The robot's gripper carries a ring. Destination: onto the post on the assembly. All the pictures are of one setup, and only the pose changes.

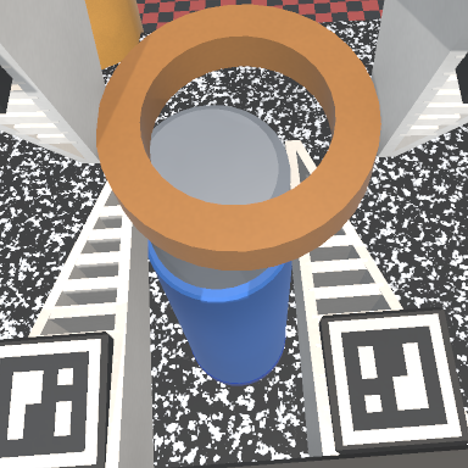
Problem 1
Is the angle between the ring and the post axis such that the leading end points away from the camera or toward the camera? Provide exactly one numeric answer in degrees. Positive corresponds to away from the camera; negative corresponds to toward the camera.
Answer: -0.5
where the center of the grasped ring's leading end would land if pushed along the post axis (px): (242, 167)
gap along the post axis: 9 mm

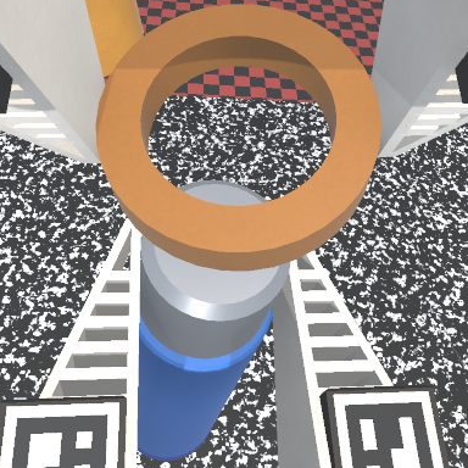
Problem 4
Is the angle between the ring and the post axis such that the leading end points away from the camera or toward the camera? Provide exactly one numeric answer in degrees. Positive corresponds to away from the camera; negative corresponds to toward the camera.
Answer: 8.3
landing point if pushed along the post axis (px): (219, 212)
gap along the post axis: 22 mm

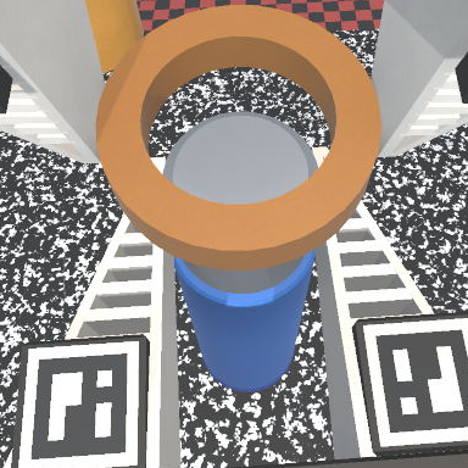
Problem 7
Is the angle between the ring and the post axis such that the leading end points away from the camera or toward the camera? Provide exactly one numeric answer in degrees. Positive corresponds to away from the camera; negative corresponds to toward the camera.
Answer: 0.0
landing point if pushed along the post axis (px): (240, 173)
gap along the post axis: 11 mm

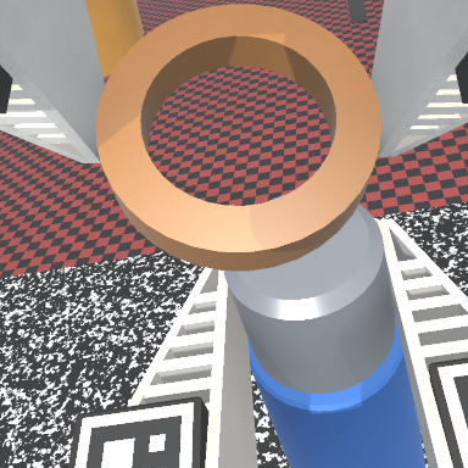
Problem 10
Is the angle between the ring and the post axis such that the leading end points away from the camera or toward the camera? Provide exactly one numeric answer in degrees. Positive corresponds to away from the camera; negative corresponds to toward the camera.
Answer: 23.8
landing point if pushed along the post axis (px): (265, 227)
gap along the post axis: 19 mm

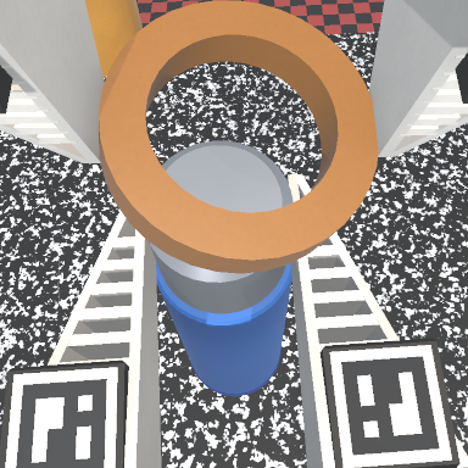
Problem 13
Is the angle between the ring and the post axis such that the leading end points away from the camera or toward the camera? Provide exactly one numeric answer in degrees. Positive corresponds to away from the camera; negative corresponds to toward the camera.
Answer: 5.4
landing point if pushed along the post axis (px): (236, 189)
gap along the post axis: 18 mm

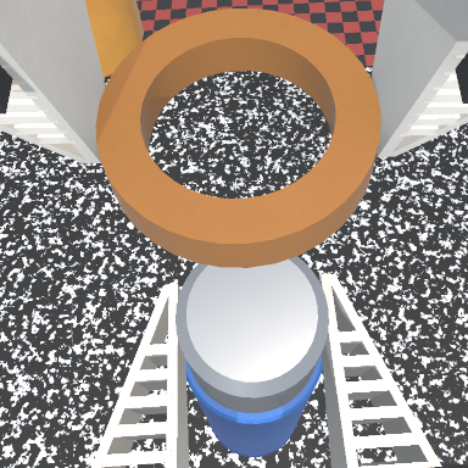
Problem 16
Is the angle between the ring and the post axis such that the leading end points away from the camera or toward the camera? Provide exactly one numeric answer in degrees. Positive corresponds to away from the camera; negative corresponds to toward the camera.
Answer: -4.6
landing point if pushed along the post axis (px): (242, 209)
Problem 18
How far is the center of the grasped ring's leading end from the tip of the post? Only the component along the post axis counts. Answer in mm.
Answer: Hard to tell when looking along the axis: about 23 to 36 mm. A side view would settle it.

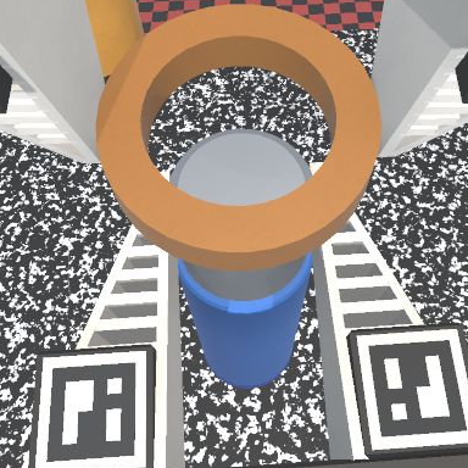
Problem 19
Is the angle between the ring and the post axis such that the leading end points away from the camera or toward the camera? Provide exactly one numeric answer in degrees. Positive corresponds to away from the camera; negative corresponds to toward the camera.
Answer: 0.0
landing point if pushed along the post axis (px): (241, 189)
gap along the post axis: 17 mm

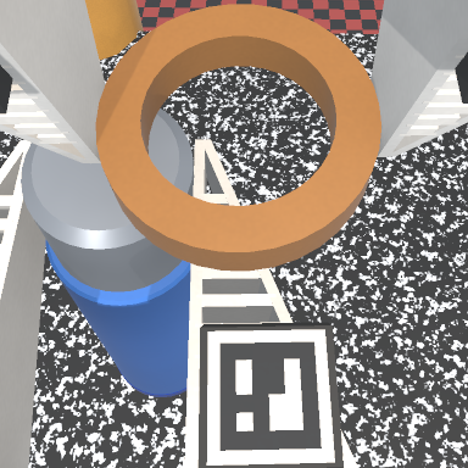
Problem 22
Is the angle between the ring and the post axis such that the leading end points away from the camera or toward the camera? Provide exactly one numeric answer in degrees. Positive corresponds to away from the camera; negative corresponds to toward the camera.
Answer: 0.9
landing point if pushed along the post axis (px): (239, 152)
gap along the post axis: 4 mm
